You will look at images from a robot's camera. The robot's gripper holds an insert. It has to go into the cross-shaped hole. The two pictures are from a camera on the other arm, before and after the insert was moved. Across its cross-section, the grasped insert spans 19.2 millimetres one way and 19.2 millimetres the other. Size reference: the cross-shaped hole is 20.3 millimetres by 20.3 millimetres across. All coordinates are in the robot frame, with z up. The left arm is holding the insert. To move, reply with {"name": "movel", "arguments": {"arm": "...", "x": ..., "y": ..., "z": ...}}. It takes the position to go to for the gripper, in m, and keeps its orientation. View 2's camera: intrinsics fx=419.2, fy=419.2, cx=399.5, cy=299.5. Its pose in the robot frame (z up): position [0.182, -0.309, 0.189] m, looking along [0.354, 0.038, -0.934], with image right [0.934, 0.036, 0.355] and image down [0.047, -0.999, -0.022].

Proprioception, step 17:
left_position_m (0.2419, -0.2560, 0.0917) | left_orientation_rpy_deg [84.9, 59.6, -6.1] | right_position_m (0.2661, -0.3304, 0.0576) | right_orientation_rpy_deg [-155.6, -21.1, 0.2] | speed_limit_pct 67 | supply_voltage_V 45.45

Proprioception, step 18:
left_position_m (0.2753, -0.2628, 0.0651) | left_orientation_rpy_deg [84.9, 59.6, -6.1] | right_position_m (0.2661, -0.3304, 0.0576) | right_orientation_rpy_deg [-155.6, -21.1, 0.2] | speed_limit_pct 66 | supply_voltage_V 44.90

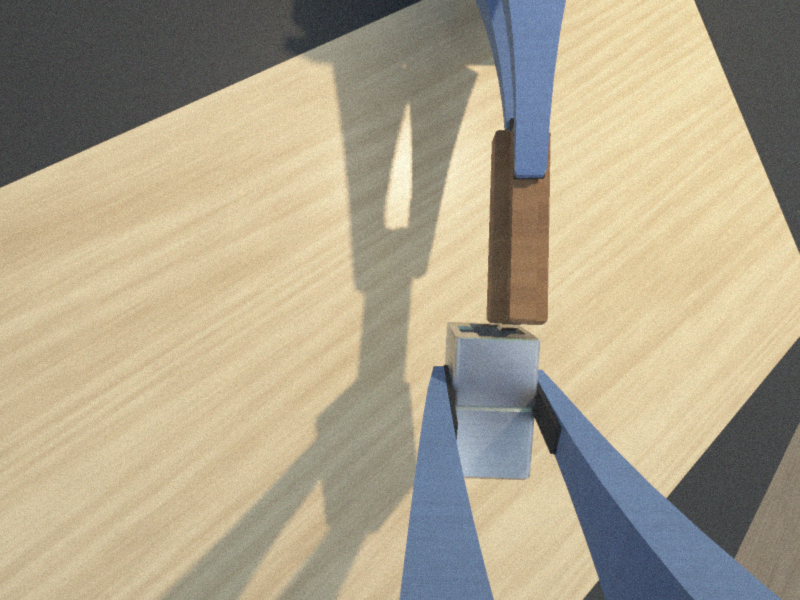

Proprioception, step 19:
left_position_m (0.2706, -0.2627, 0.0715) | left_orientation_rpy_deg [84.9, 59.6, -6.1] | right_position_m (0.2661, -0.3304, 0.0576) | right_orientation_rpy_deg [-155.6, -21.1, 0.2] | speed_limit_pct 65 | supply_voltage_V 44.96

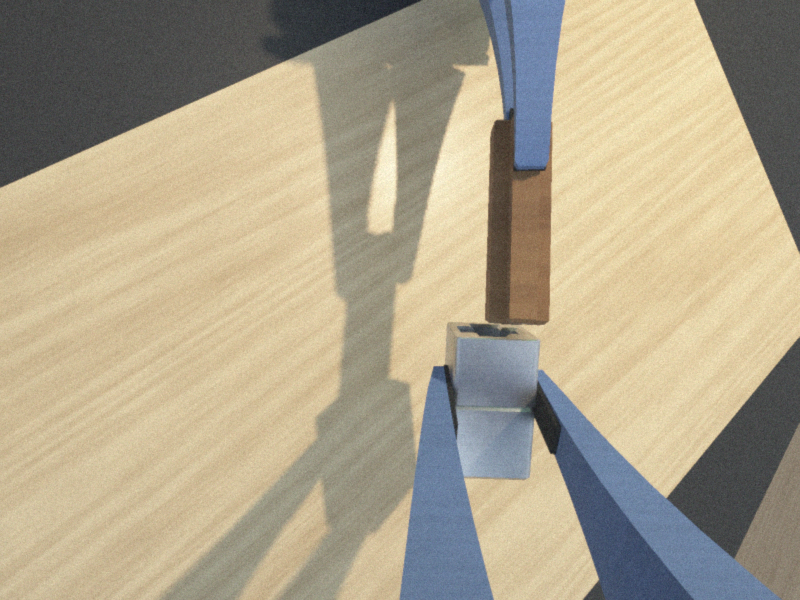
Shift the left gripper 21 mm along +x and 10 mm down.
{"name": "movel", "arguments": {"arm": "left", "x": 0.2916, "y": -0.2627, "z": 0.0615}}
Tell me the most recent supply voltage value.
44.96 V
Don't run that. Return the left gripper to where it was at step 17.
{"name": "movel", "arguments": {"arm": "left", "x": 0.2419, "y": -0.2560, "z": 0.0917}}
